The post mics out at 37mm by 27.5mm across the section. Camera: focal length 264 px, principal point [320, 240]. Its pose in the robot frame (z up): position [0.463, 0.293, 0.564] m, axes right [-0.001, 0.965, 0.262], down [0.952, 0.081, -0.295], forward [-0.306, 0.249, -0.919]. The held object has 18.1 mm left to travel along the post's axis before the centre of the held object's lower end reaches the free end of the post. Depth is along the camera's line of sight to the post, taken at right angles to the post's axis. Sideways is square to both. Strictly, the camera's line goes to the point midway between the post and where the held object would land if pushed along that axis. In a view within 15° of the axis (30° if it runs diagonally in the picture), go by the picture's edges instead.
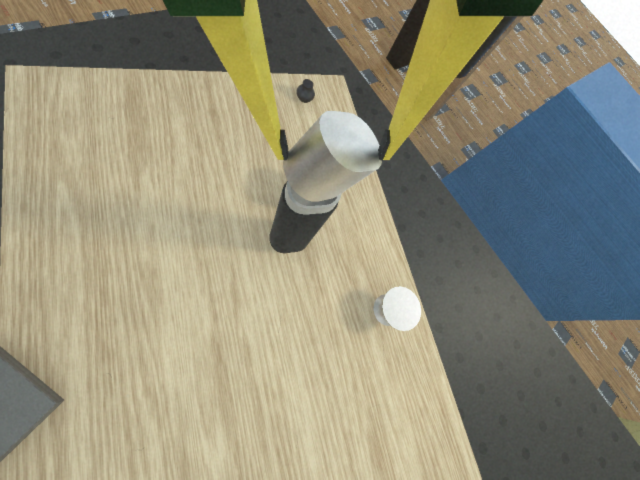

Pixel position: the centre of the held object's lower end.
[314, 174]
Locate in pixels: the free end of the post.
[314, 188]
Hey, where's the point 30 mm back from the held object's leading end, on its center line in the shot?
[348, 145]
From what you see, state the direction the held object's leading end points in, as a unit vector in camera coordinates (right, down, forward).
[-0.60, 0.31, 0.74]
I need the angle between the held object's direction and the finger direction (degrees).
37.4 degrees
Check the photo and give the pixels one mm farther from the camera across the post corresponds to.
1.3
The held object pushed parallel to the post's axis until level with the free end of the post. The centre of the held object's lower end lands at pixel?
[307, 189]
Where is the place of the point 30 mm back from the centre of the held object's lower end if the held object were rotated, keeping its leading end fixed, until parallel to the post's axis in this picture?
[329, 142]
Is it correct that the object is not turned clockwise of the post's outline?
Yes
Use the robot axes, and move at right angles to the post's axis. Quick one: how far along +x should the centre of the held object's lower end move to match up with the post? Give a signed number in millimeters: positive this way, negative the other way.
-0.9
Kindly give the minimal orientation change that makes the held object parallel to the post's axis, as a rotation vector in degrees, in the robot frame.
[22, 4, 0]
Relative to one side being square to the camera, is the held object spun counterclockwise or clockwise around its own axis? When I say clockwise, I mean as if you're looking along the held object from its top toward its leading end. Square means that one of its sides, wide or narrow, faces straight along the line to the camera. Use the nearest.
clockwise
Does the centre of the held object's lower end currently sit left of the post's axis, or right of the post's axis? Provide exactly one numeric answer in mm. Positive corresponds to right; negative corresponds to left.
-4.0
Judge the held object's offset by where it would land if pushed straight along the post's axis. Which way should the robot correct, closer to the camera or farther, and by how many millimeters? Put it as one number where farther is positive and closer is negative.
+2.6 mm
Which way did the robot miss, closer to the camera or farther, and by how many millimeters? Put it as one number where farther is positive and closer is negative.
-2.6 mm
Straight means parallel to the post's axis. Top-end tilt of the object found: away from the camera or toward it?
The top end is tilted 12.5° away from the camera.
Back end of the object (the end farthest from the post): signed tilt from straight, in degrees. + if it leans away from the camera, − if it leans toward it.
12.5°
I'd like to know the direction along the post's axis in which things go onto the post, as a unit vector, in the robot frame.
[0.00, 0.00, -1.00]
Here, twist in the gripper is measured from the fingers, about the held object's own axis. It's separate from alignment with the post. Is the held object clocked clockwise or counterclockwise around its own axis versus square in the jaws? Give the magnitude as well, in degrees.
counterclockwise, 29.7 degrees
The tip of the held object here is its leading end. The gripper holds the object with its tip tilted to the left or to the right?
The tip is tilted to the left.
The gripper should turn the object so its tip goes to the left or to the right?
So the tip goes to the right.
